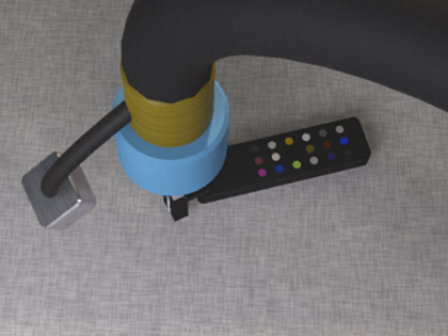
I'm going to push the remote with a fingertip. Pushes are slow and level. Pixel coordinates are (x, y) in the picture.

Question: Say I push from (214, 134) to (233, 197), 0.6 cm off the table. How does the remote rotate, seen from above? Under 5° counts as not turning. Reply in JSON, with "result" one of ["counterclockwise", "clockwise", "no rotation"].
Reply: {"result": "counterclockwise"}
